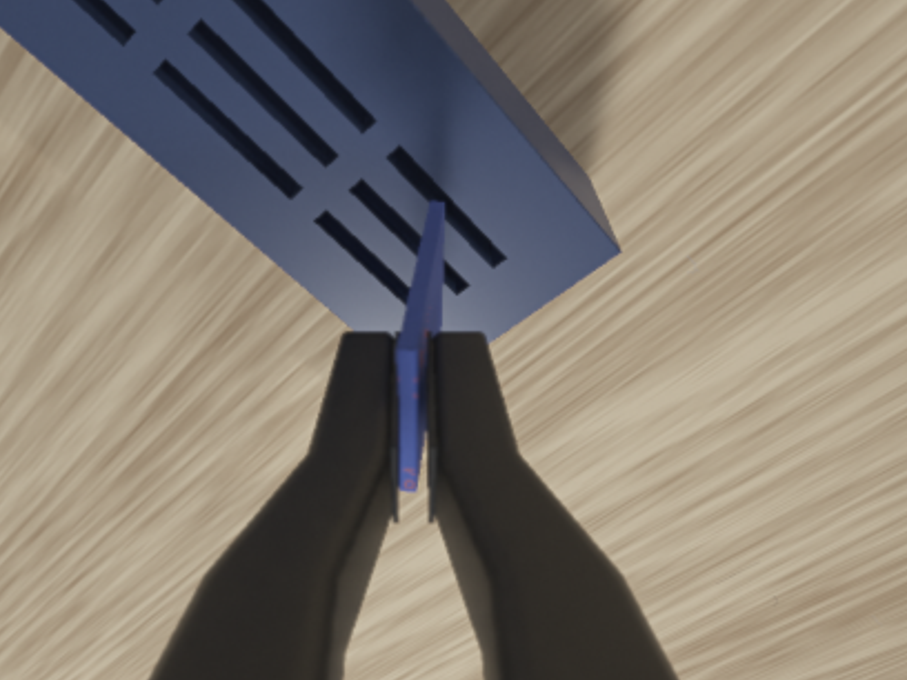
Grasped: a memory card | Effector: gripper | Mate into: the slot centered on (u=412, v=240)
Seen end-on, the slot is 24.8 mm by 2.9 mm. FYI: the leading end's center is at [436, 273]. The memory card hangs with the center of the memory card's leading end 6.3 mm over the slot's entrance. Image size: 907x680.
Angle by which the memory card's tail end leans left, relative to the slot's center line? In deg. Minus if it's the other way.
+7
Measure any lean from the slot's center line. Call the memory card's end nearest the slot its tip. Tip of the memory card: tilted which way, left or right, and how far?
7° to the right
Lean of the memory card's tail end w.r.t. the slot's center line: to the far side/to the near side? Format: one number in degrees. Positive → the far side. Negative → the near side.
+3
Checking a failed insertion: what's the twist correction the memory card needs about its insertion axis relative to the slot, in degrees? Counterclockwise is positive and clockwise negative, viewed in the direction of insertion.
42°
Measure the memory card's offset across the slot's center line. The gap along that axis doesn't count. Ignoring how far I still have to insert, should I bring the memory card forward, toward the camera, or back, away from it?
I should bring it forward.
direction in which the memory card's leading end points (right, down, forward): [0.13, -0.65, 0.75]
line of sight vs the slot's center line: 29 degrees
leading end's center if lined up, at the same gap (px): [412, 260]
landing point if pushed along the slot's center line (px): [435, 252]
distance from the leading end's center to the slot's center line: 4.2 mm
